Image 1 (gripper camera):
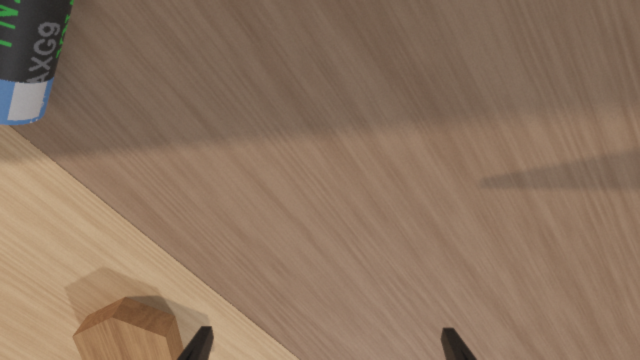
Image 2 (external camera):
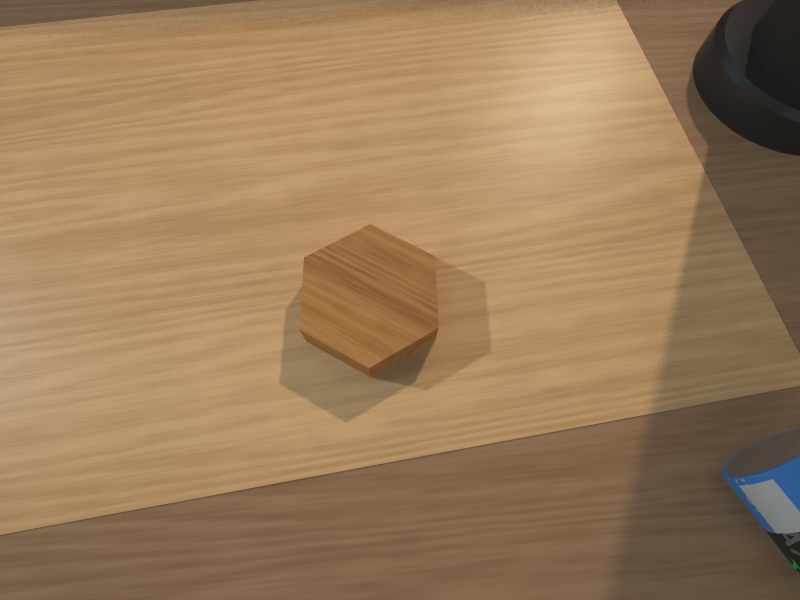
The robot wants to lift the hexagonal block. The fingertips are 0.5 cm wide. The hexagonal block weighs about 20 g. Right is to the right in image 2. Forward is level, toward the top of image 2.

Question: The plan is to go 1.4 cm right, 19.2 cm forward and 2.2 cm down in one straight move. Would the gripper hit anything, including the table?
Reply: No
